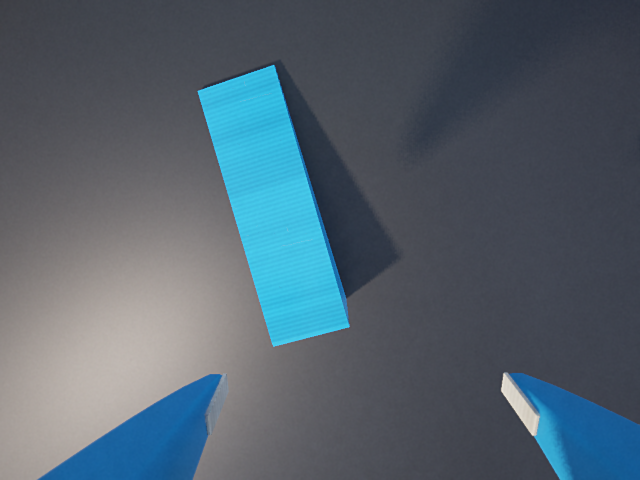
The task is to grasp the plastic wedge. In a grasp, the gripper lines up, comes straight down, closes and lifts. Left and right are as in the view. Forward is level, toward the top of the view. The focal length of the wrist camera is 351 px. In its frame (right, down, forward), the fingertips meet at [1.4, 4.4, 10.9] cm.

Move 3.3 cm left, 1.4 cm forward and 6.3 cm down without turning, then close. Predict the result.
It's held firmly, and lifts cleanly.

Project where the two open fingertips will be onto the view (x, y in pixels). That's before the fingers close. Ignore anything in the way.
[193, 269] and [371, 267]

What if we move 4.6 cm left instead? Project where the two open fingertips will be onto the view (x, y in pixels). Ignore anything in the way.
[83, 380] and [351, 379]

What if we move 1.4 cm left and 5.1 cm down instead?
[229, 307] and [416, 305]

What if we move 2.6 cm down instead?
[246, 337] and [469, 335]

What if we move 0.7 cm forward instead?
[226, 362] and [505, 361]

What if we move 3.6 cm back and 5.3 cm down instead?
[263, 373] and [439, 372]

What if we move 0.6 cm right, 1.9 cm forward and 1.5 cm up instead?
[231, 357] and [564, 356]

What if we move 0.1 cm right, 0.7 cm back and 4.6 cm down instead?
[259, 326] and [452, 325]
